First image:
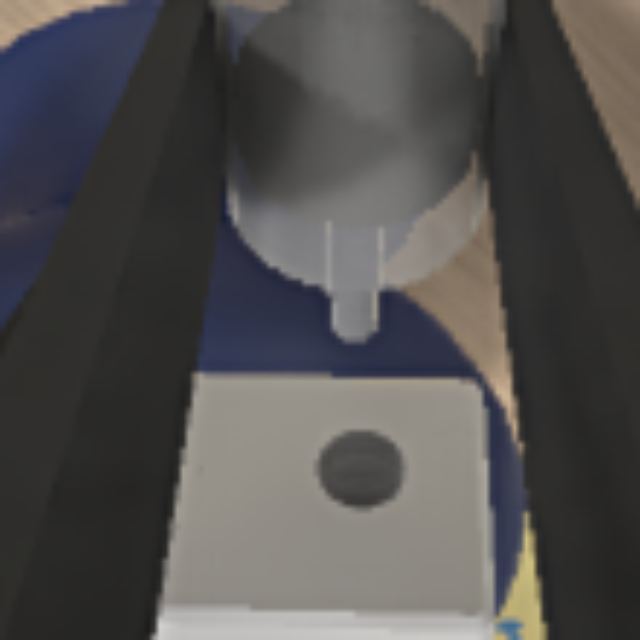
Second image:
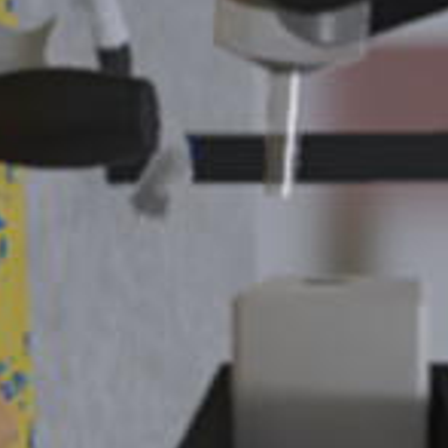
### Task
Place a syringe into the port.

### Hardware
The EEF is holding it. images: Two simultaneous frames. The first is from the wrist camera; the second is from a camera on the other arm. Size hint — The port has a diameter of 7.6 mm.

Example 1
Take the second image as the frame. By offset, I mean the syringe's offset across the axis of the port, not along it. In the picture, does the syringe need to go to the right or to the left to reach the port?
It needs to go to the right.
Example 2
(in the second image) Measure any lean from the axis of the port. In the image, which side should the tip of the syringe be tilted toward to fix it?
Right
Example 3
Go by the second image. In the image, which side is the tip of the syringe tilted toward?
Left
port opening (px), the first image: (361, 468)
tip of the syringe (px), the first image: (354, 321)
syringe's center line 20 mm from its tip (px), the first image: (356, 173)
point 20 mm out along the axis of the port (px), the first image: (364, 323)
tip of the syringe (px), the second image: (279, 195)
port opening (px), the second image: (327, 281)
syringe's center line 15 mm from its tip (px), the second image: (287, 80)
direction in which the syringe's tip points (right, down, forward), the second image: [-0.08, 0.99, 0.14]
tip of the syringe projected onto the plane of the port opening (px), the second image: (278, 281)
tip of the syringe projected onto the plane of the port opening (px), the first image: (353, 402)
